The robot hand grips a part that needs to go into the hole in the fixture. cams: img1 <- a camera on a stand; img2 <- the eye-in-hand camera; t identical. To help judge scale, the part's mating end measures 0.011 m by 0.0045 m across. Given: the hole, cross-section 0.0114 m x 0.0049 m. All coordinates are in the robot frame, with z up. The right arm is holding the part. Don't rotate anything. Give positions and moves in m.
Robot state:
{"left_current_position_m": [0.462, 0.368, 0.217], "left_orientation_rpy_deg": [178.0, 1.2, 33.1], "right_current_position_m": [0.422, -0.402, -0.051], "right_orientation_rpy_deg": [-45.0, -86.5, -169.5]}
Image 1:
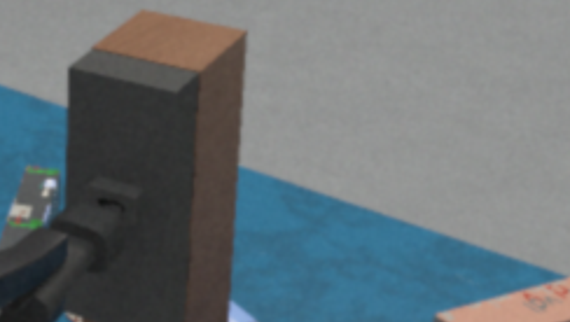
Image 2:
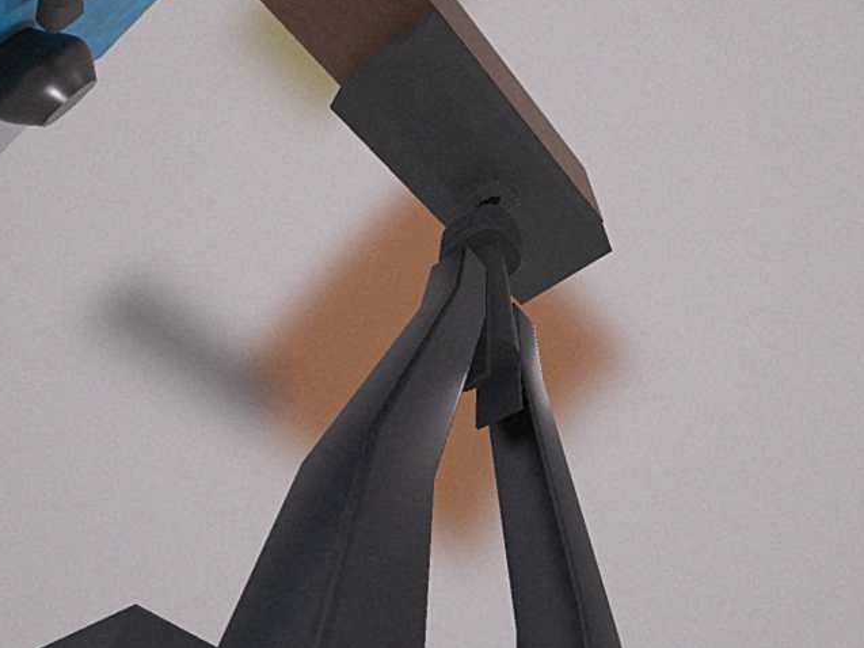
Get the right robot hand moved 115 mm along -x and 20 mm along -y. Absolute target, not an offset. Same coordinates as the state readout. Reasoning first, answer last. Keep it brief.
Now at [0.422, -0.402, -0.051]
Move by [-0.115, -0.020, 0.000]
x: 0.422 - 0.115 = 0.307
y: -0.402 - 0.020 = -0.422
z: -0.051 + 0.000 = -0.051
Final answer: [0.307, -0.422, -0.051]
